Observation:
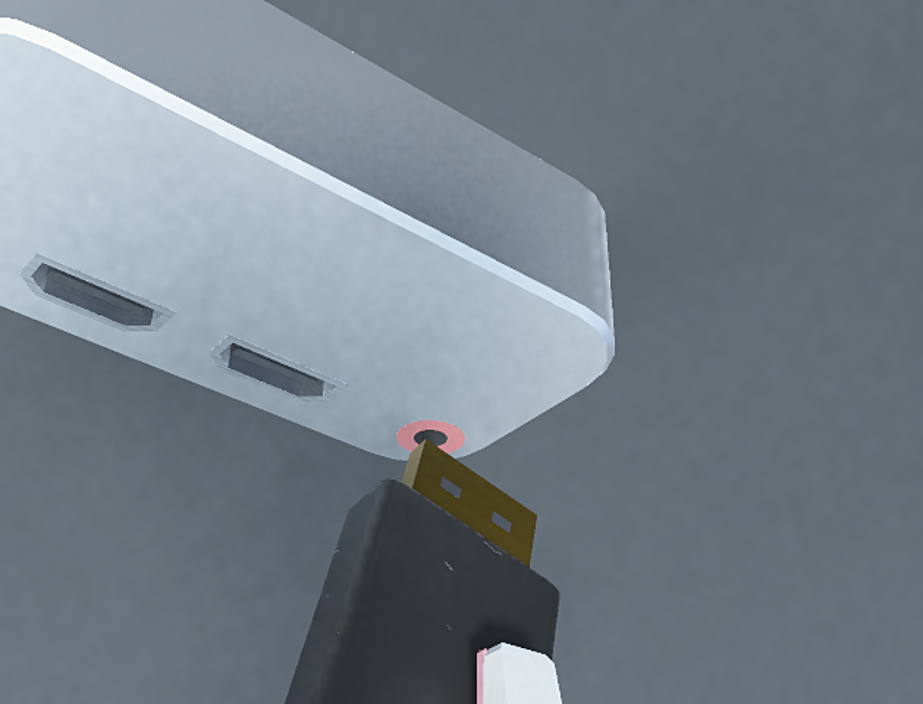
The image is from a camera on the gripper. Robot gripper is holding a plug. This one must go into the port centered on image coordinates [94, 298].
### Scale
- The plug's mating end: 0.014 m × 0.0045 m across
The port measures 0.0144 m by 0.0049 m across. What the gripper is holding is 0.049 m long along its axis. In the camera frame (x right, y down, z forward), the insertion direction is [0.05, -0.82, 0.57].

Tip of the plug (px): (468, 487)
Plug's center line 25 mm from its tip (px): (424, 686)
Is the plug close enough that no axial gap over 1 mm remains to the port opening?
No
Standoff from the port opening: 21 mm
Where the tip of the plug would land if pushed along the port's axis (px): (469, 314)
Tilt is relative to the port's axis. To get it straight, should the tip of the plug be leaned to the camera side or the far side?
Lean it 18° to the camera side.
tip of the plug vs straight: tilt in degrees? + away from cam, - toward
+18°
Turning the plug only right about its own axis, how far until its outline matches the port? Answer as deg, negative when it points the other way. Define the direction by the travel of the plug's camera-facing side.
3
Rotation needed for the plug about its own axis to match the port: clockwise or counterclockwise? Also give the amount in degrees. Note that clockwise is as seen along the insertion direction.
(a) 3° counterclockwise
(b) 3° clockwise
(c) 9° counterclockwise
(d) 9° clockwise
b
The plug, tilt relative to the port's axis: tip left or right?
Right
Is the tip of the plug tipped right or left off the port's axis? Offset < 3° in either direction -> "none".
Right
